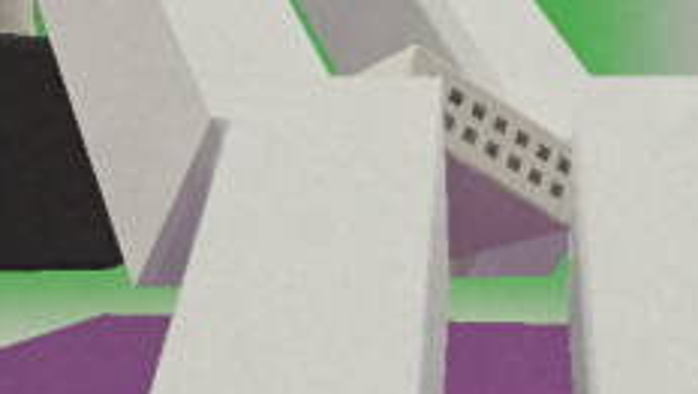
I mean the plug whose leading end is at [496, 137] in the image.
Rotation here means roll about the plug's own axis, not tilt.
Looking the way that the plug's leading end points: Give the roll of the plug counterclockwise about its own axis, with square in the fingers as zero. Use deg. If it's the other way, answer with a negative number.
28

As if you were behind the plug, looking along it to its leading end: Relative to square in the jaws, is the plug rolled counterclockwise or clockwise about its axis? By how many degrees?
counterclockwise, 28 deg

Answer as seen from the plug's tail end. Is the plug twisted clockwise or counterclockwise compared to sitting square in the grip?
counterclockwise

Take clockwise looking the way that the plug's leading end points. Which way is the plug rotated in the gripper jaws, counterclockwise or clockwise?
counterclockwise
